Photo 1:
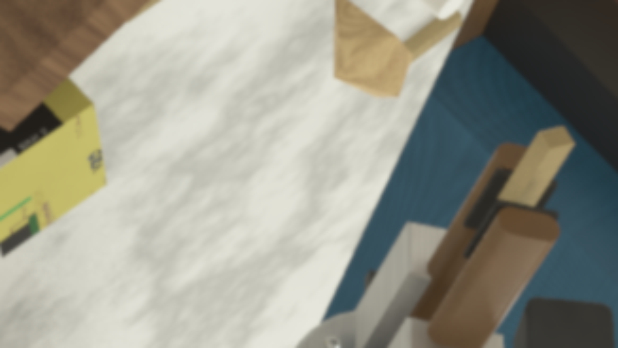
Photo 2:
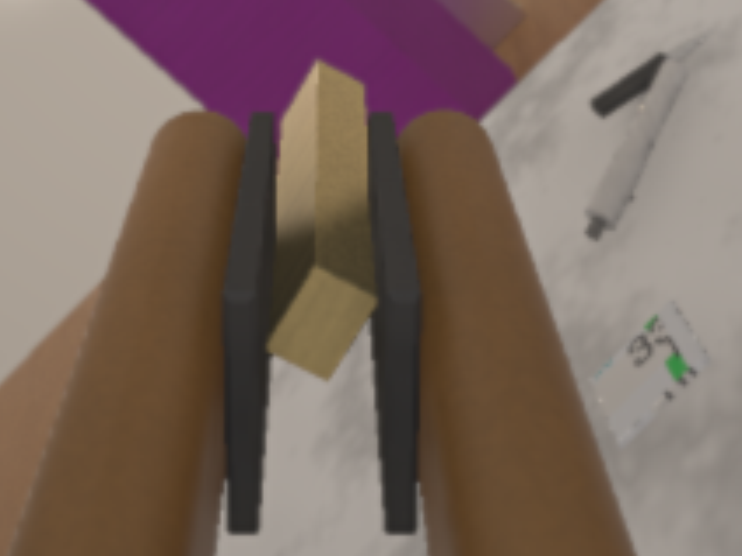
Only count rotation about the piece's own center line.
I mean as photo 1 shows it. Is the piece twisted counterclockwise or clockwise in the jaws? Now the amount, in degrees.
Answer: counterclockwise, 29°
